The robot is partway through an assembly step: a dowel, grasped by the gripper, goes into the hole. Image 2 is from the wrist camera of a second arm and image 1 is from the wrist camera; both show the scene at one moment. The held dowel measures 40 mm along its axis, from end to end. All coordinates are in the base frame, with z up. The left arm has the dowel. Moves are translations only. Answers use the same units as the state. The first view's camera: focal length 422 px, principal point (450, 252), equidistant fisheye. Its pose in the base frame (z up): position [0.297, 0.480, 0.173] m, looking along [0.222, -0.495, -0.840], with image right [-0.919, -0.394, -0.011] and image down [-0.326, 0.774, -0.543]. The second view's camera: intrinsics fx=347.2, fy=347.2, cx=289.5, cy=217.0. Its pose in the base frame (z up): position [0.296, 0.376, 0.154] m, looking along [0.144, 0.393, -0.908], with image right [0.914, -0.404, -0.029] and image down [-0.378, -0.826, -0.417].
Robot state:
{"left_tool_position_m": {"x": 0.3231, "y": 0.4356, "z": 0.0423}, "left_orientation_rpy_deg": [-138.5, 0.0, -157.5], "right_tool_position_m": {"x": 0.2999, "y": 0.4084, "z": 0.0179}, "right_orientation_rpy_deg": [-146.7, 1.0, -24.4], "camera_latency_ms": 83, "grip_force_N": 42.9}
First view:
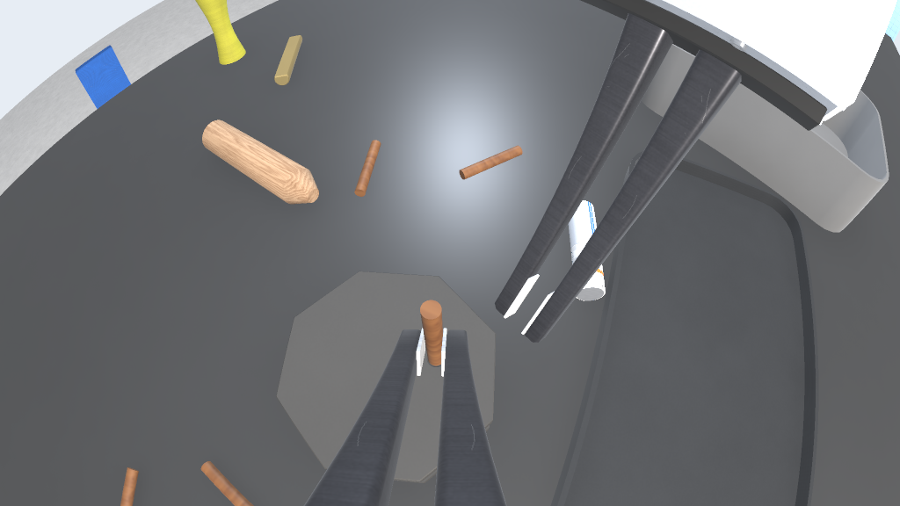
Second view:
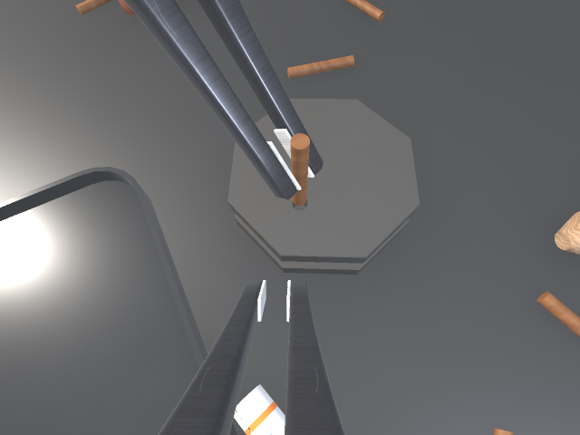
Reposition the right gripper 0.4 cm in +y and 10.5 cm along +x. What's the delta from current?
{"x": 0.1050, "y": 0.0040, "z": 0.0000}

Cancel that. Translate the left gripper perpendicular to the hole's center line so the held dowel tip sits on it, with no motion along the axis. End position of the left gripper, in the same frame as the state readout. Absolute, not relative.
{"x": 0.3234, "y": 0.4350, "z": 0.0423}

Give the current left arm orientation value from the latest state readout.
[-138.5, 0.0, -157.5]
